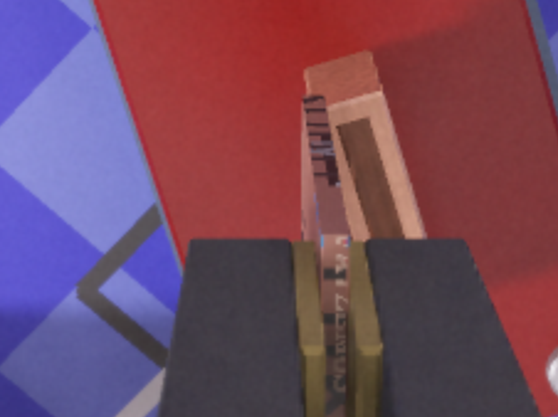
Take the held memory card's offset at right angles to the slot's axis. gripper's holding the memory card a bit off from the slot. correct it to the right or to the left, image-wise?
to the right

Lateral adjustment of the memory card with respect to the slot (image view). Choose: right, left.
Right

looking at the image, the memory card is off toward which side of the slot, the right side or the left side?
the left side

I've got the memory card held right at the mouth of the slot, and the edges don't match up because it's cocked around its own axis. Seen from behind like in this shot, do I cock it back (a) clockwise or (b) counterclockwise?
b

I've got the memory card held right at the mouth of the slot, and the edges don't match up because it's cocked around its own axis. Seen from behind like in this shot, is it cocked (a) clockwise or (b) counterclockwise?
a

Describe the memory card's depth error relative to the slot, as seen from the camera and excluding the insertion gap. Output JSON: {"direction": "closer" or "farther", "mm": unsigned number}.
{"direction": "closer", "mm": 4.4}

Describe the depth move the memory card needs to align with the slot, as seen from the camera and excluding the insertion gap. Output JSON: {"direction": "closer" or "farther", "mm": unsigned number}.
{"direction": "farther", "mm": 4.4}
